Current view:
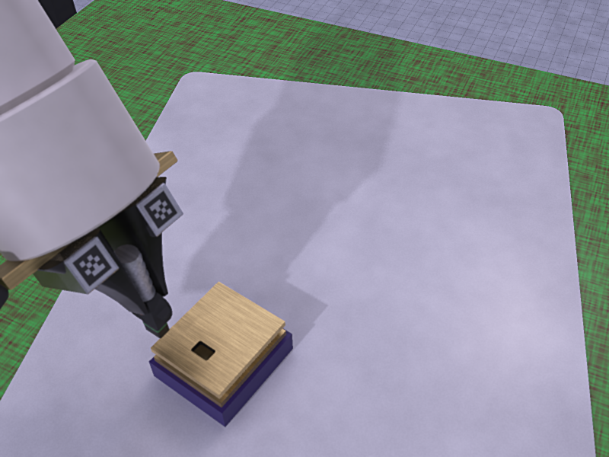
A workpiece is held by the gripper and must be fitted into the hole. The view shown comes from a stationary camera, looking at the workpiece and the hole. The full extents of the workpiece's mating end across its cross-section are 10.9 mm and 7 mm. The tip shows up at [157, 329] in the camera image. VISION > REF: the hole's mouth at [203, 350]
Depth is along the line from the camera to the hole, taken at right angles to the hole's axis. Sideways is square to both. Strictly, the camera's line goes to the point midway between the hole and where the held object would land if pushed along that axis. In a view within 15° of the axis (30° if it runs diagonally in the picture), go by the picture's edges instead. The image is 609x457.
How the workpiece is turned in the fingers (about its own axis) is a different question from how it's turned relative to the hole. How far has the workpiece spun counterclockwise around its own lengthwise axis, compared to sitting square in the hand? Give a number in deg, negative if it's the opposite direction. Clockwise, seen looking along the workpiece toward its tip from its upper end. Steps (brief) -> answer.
Across its tip, its midline runs from [153, 334] to [162, 324]
Square in the fingers, that would run from [153, 334] to [162, 324]
So it's rolled about 0°
So: 0
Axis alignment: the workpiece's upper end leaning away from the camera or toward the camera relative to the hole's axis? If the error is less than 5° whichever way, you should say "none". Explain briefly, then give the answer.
If it were straight, the workpiece would be seen about 37° from end-on
It's seen about 38° from end-on
Its upper end leans 38 - 37 = 1° away from the camera, so its tip points toward the camera
So: none
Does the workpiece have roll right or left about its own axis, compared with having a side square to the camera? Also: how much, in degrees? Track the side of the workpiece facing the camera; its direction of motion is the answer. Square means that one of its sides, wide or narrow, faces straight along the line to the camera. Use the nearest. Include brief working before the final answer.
Across its tip, its midline runs from [153, 334] to [162, 324]
Square to the camera, that would run from [151, 332] to [164, 326]
So it's rolled about 27° right
So: Right, 27°
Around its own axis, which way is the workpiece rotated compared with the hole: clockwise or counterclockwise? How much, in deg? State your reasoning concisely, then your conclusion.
Across its tip, its midline runs from [153, 334] to [162, 324]
Matched to the hole, that would run from [153, 334] to [162, 324]
So it's rolled about 0°
So: 0°
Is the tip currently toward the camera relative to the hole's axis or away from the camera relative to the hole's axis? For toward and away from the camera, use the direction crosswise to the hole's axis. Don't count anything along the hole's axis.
Away
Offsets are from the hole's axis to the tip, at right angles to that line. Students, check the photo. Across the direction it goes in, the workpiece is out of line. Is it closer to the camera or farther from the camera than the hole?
Farther
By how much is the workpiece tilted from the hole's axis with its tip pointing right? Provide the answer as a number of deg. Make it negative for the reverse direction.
3
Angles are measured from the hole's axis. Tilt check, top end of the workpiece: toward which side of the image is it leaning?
Left
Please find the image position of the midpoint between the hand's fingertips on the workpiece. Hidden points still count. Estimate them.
[149, 303]
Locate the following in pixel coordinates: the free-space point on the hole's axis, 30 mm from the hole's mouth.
[194, 315]
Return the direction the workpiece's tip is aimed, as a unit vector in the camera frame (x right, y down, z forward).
[0.08, 0.68, 0.73]
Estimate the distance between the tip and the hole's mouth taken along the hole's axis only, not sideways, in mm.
10.7 mm
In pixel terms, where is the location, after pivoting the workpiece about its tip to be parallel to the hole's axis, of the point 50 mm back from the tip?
[137, 264]
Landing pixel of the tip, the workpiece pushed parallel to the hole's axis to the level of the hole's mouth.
[161, 341]
